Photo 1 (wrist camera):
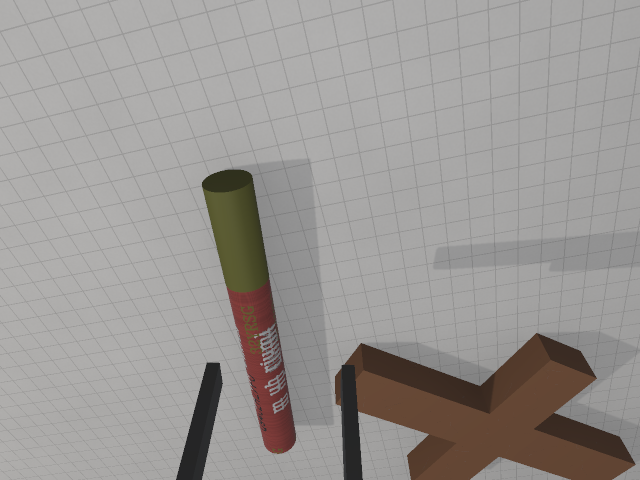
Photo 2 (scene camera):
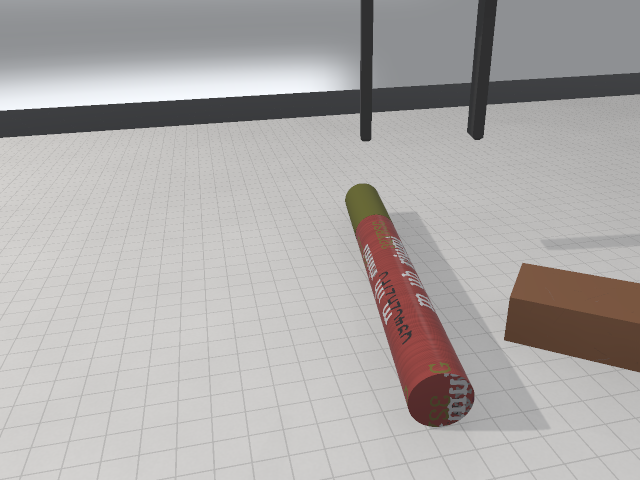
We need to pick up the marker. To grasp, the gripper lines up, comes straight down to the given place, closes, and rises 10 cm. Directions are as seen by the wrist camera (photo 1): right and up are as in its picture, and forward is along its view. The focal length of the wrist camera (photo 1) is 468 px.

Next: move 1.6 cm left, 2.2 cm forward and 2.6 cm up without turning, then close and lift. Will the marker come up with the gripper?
No
